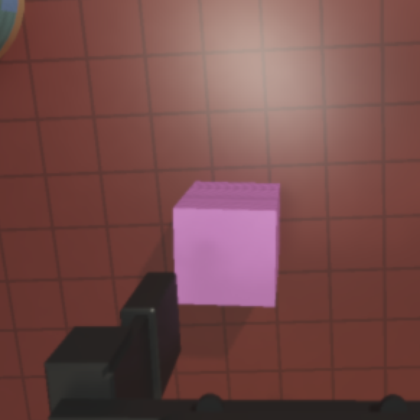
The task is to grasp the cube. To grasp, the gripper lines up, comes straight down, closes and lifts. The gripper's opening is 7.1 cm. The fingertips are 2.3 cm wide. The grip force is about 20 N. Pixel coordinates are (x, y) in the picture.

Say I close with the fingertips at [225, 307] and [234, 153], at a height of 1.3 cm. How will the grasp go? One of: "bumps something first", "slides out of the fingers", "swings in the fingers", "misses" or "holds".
holds
